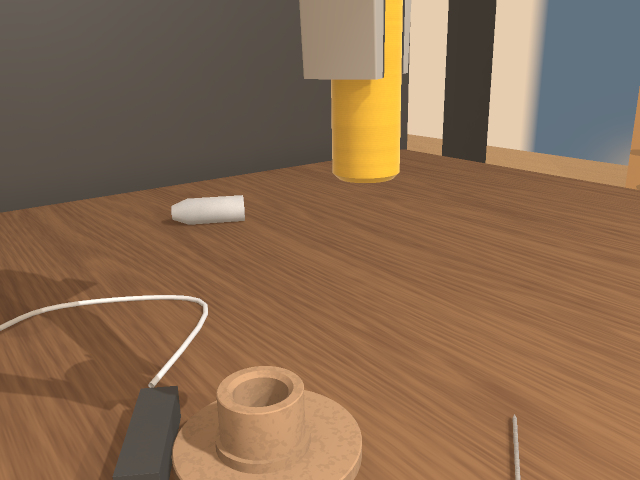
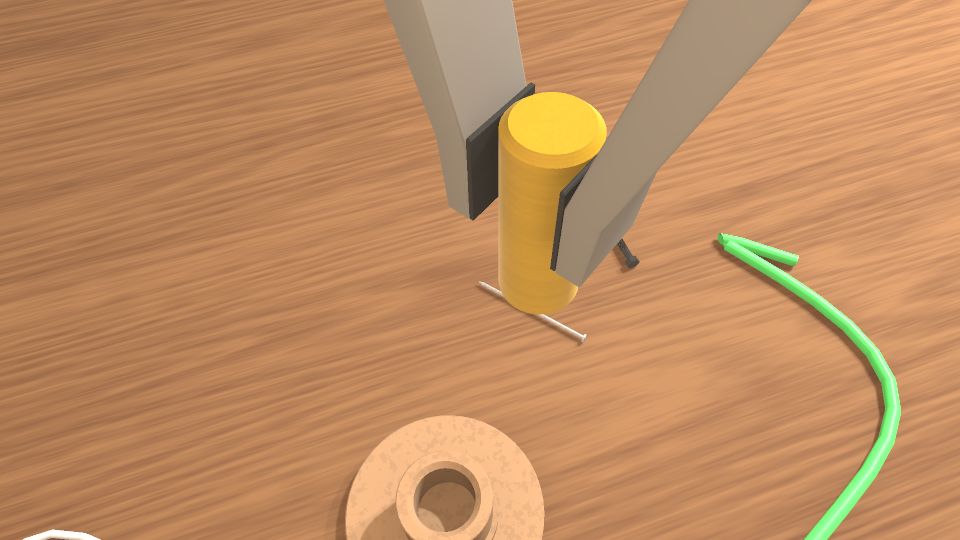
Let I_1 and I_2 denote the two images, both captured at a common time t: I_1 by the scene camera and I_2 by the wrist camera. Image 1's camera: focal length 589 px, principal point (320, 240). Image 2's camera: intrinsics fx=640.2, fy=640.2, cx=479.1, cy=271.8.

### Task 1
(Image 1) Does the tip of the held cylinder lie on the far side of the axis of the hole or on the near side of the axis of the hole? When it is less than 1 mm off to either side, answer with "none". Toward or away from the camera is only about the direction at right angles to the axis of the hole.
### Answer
near side

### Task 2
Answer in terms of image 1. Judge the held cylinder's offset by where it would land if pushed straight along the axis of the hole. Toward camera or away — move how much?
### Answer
20.2 mm away from the camera.
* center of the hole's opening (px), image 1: (260, 387)
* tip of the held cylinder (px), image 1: (365, 177)
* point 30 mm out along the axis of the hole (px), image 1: (256, 318)
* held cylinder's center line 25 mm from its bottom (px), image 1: (366, 96)
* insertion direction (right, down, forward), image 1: [0.02, 0.95, 0.31]
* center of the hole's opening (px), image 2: (444, 497)
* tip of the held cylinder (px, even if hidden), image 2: (538, 284)
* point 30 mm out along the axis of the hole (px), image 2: (437, 471)
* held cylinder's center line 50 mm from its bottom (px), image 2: (550, 148)
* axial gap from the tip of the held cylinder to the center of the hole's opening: 87.6 mm
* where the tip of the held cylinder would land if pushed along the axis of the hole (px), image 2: (525, 410)
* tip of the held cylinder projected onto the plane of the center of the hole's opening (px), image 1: (364, 414)
